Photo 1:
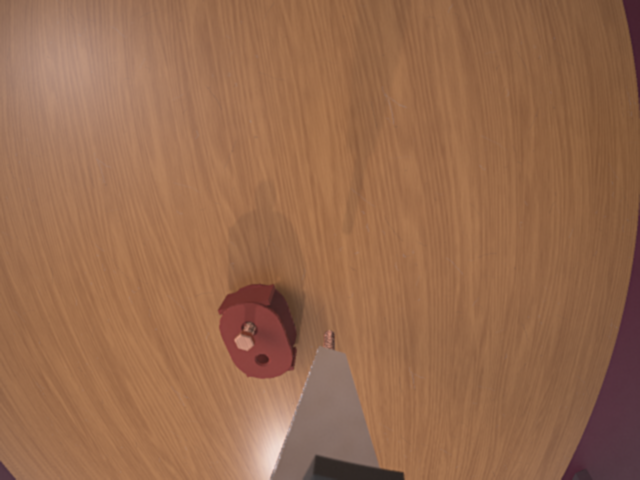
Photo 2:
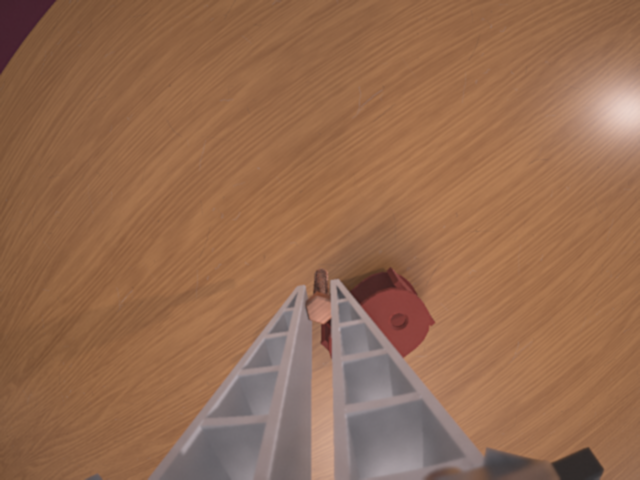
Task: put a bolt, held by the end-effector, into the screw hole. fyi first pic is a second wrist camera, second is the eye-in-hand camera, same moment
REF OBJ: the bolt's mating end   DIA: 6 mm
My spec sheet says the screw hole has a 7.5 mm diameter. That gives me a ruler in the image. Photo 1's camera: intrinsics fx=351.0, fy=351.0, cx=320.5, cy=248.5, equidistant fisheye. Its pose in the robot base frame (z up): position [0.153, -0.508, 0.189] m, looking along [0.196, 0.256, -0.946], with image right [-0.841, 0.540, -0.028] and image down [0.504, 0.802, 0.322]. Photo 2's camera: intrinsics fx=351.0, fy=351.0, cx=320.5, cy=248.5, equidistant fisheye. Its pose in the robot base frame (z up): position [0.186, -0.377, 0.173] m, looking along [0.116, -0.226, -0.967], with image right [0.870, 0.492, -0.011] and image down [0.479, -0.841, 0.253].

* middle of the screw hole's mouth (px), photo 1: (262, 360)
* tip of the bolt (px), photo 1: (329, 334)
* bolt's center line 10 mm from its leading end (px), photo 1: (329, 344)
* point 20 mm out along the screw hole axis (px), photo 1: (256, 381)
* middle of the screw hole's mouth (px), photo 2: (398, 321)
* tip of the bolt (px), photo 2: (321, 274)
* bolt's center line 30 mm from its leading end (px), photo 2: (320, 301)
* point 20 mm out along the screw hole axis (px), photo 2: (407, 341)
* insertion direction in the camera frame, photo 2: [0.01, -0.25, 0.97]
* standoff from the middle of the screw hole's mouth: 2.8 mm
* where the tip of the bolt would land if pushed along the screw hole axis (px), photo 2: (321, 272)
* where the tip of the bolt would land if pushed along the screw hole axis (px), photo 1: (329, 331)
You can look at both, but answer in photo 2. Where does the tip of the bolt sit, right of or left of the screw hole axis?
left
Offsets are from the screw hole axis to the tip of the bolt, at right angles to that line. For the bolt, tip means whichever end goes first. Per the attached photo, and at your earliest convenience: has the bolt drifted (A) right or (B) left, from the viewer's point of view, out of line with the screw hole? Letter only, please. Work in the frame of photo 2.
B
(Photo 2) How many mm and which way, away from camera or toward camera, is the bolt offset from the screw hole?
33.3 mm toward the camera.
